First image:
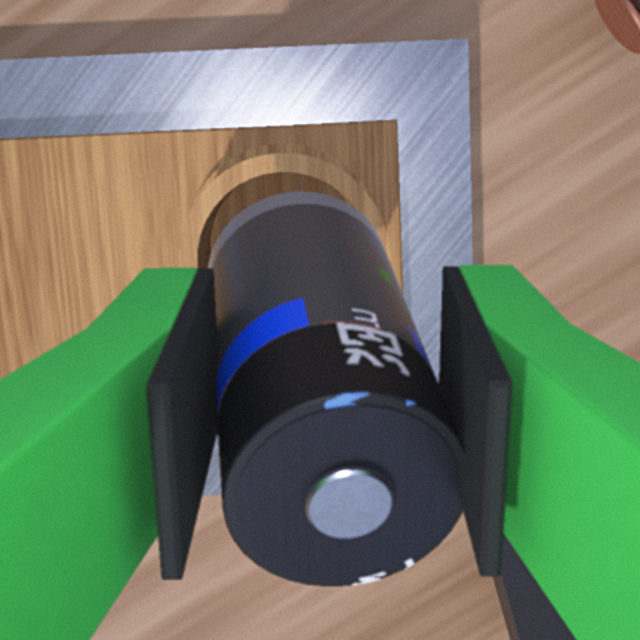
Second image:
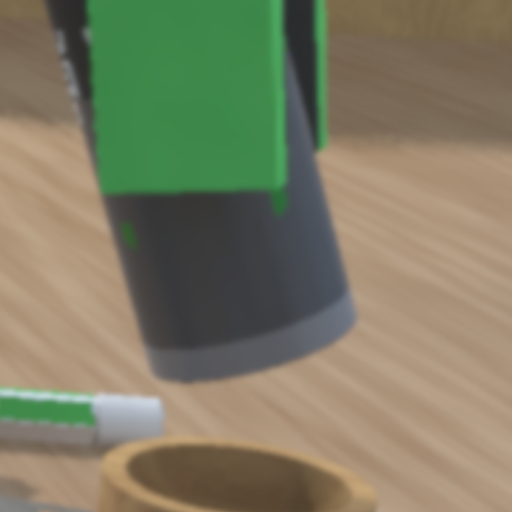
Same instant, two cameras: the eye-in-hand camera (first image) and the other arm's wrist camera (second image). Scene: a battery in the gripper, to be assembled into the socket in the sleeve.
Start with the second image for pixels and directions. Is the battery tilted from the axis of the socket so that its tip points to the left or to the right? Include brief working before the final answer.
Tip at [253, 345]
10 mm back along its center line: [232, 269]
If it were straight, that would be at [264, 266]
The difference has a component of 30.8 px to the left
At about 8.34 px/mm, that's 30.8 / 8.34 = 3.7 mm
Its tail end leans asin(3.7 / 10) = 22° that way, so its tip points to the right
Final answer: right
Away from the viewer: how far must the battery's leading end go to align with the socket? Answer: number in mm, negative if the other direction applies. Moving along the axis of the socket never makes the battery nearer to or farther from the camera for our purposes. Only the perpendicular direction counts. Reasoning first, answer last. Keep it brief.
Tip at [253, 345], socket at [238, 479]
Gap along the axis ≈ 17.9 mm
Pushed straight in, it lands at [235, 483]
Its miss has a component of 4.3 px toward the viewer
Scale that way ≈ 2.42 px/mm
Offset = 4.3 / 2.42 = 1.8 mm
Final answer: 1.8
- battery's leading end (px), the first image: [297, 274]
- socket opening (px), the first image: [285, 261]
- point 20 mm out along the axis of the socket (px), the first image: [285, 275]
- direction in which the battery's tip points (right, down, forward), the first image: [-0.13, -0.54, 0.83]
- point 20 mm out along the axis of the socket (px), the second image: [258, 326]
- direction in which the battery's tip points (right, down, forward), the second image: [0.30, 0.93, 0.23]
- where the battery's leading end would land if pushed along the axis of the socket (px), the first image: [296, 261]
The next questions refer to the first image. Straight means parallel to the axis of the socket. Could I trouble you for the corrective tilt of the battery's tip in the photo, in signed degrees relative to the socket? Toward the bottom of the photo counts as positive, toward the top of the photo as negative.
+21°
